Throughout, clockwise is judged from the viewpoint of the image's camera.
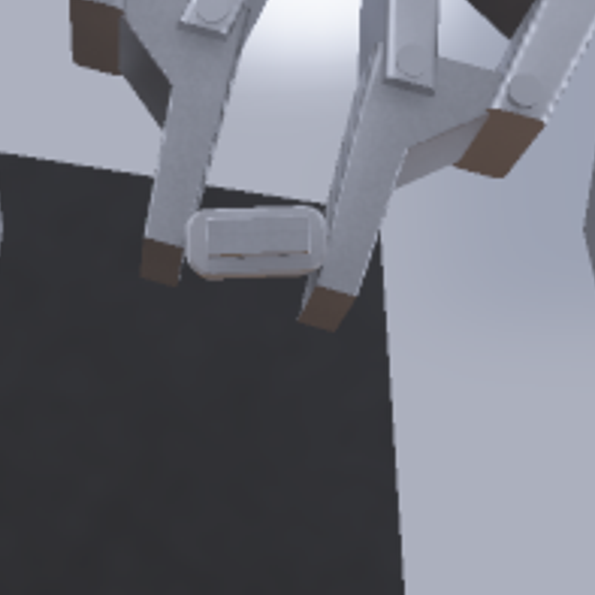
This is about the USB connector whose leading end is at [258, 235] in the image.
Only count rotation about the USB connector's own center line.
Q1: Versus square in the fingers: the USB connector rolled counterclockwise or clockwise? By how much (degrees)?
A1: Counterclockwise, 18 deg
